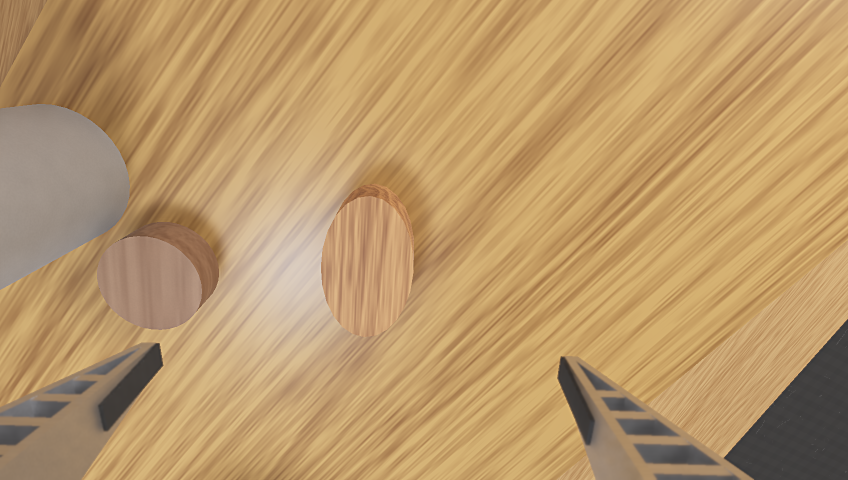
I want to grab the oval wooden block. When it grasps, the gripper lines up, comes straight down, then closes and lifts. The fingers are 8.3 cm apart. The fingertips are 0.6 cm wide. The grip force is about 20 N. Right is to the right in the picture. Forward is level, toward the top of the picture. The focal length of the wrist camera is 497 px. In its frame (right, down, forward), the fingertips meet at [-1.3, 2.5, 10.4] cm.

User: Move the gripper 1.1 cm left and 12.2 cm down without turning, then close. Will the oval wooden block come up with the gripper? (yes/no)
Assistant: no

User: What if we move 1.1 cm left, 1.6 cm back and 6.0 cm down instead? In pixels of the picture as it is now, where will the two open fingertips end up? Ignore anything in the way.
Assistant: [226, 296] and [475, 305]

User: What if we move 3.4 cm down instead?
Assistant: [223, 284] and [526, 295]

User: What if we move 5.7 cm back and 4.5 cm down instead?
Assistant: [259, 425] and [508, 433]

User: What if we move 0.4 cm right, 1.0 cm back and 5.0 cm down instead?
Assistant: [259, 293] and [526, 303]

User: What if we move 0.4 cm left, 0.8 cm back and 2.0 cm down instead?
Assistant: [191, 335] and [519, 345]

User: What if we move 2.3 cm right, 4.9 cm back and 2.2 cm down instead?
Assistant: [311, 458] and [601, 466]
